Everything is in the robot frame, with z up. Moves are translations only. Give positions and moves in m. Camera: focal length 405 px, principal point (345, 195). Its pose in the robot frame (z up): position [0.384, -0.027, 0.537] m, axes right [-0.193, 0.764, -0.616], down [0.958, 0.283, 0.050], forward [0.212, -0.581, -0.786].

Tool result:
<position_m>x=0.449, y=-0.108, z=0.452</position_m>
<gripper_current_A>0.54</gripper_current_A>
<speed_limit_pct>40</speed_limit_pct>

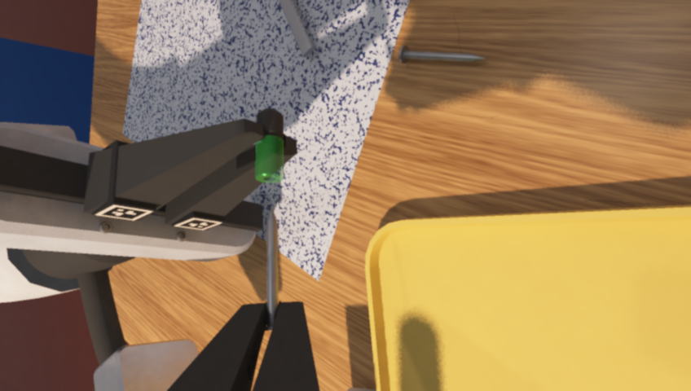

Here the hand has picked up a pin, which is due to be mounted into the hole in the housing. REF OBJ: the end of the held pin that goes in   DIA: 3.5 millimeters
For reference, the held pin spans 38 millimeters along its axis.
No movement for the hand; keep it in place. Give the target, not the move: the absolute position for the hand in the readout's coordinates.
x=0.449, y=-0.108, z=0.452
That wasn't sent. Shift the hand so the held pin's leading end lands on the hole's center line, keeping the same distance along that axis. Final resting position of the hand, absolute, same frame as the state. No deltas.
x=0.450, y=-0.109, z=0.452
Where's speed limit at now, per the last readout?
40%
